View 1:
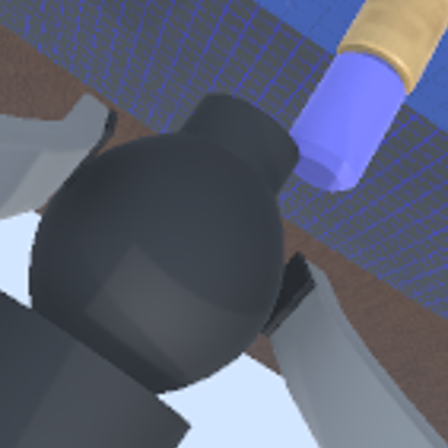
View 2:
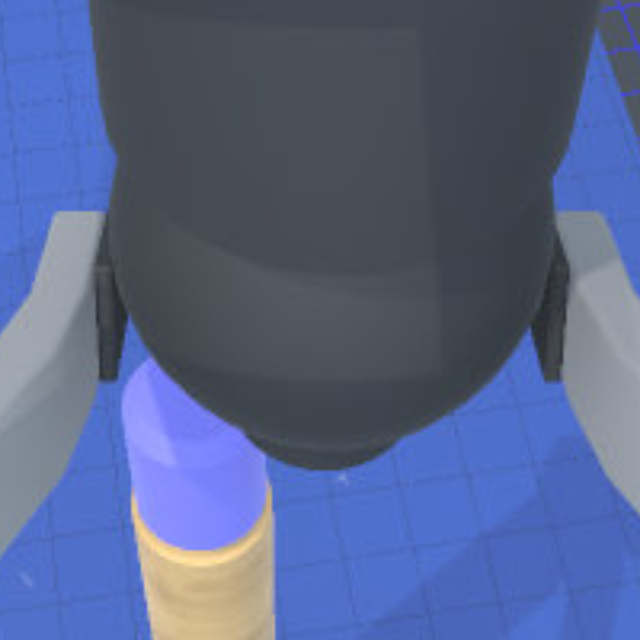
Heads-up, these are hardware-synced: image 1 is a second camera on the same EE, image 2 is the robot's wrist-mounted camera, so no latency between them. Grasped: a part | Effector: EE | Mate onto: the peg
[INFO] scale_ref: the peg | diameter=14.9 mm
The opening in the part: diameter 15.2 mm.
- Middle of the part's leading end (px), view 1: (251, 129)
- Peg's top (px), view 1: (313, 173)
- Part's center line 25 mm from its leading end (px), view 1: (169, 247)
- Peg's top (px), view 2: (192, 395)
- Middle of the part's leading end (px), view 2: (323, 387)
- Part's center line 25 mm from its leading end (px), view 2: (329, 245)
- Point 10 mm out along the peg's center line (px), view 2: (187, 344)
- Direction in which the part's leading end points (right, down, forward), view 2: [-0.01, 0.58, 0.81]
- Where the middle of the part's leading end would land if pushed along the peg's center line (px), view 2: (322, 389)
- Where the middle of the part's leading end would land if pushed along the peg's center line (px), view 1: (252, 127)
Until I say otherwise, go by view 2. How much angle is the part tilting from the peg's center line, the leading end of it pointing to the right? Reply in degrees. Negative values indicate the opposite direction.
-1
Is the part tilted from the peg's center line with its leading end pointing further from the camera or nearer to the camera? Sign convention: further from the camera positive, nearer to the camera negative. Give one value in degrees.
-1
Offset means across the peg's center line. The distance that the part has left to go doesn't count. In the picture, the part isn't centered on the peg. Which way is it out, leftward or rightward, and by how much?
Rightward, 13.5 mm
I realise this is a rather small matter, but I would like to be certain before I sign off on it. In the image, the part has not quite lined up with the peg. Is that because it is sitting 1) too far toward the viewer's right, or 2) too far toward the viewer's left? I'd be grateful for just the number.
1
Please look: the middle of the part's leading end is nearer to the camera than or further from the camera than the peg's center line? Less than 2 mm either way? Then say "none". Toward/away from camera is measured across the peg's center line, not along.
none
